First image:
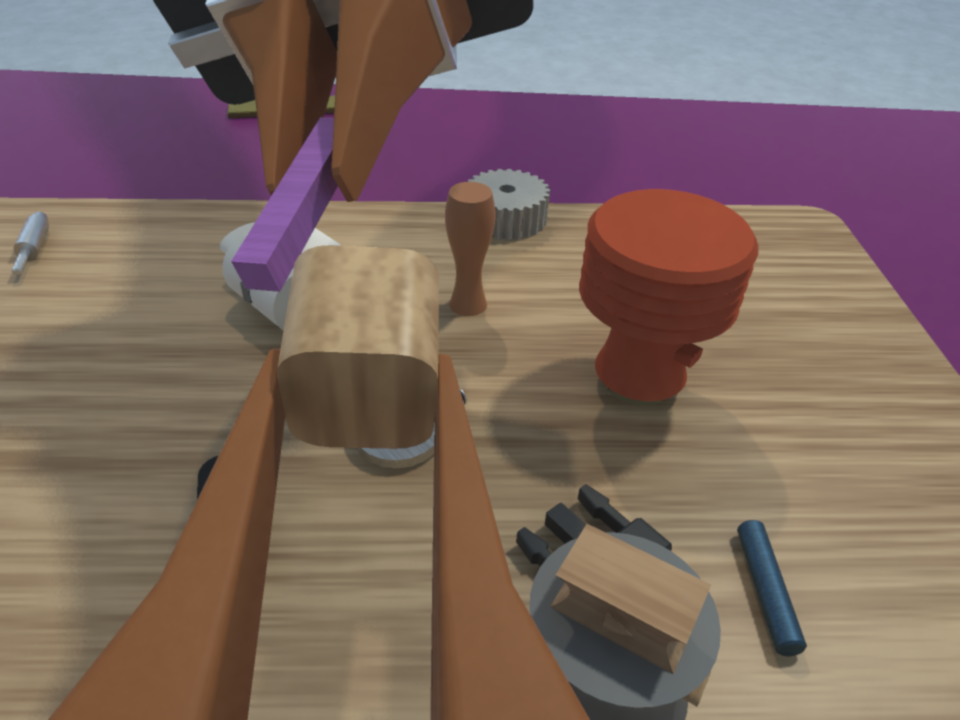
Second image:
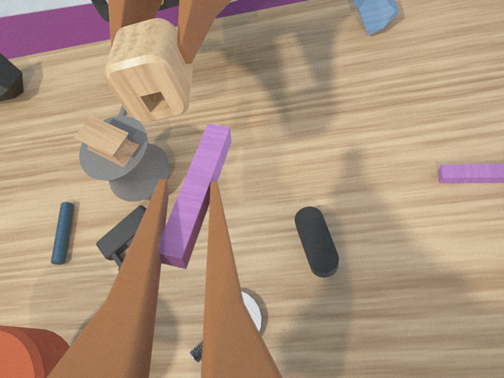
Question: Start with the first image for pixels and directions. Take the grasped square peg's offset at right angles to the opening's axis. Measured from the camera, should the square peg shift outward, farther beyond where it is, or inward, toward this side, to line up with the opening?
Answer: Inward
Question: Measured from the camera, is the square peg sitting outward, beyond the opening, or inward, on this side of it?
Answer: Outward
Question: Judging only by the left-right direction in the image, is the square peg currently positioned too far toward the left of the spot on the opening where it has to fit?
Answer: Yes
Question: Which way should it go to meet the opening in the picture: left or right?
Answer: Right
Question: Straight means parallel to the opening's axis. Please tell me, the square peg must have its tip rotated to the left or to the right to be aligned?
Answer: To the right.
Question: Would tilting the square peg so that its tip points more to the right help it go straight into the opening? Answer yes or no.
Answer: yes
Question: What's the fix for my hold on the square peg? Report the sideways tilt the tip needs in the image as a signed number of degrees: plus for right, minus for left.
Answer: 15°
